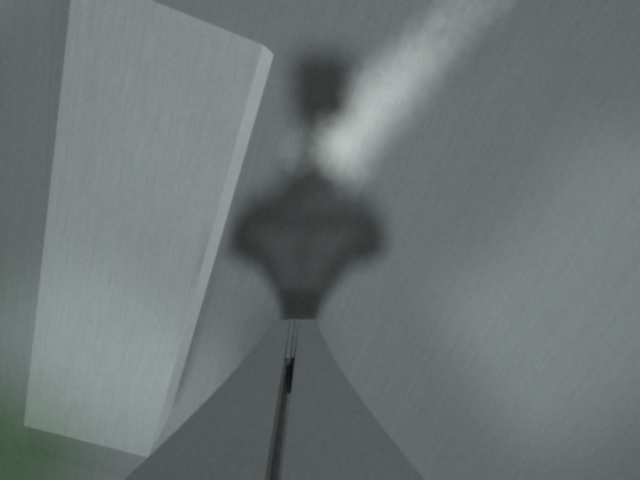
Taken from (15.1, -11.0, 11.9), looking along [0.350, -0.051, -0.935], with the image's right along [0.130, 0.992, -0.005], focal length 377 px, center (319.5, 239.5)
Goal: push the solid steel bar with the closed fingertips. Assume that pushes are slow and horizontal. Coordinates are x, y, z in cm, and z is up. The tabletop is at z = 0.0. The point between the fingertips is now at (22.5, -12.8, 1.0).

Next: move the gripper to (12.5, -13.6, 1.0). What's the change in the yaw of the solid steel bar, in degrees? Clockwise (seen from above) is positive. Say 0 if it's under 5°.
-15

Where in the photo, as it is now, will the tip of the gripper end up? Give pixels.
(203, 2)

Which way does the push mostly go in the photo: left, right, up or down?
up

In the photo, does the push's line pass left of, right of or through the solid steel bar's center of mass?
Right of it

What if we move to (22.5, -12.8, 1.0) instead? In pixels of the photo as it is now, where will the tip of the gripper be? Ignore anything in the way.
(296, 335)

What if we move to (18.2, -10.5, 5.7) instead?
(366, 274)
